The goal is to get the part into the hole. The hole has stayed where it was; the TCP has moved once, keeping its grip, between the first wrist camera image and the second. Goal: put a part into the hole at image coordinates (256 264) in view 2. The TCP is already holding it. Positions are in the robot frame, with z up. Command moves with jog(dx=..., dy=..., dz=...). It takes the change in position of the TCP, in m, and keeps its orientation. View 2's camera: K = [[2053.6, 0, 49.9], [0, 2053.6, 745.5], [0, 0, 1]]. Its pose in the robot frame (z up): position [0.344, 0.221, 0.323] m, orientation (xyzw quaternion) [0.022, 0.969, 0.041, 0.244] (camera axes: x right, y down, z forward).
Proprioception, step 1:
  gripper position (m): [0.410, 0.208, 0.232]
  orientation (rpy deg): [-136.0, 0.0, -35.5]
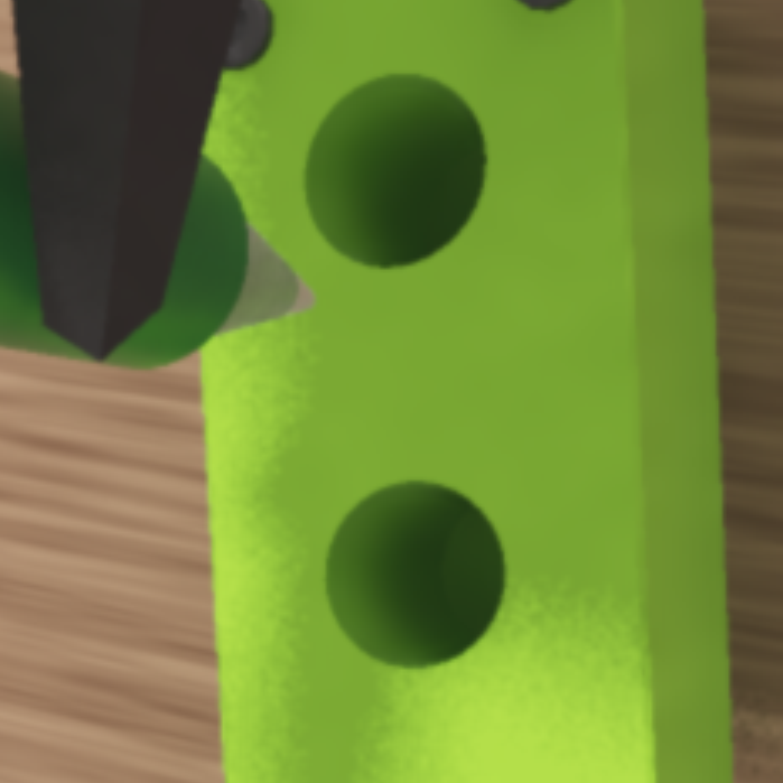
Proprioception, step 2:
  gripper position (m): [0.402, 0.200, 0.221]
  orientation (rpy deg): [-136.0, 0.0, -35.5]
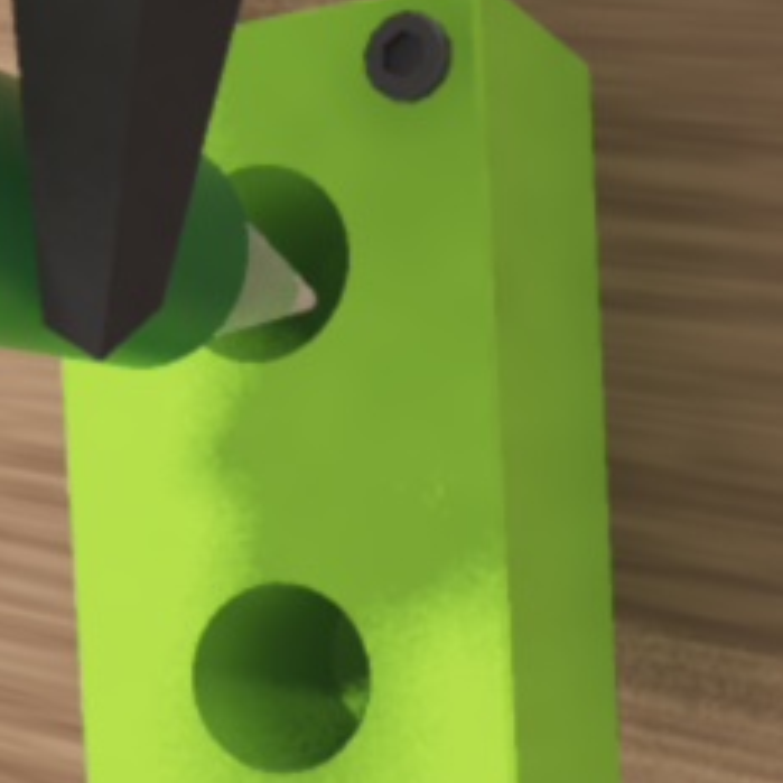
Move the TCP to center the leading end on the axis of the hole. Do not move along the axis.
jog(dx=0.007, dy=-0.004, dz=0.000)
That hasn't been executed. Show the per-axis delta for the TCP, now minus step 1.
[-0.008, -0.008, -0.011]
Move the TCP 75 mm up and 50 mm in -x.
jog(dx=-0.050, dy=0.000, dz=0.075)
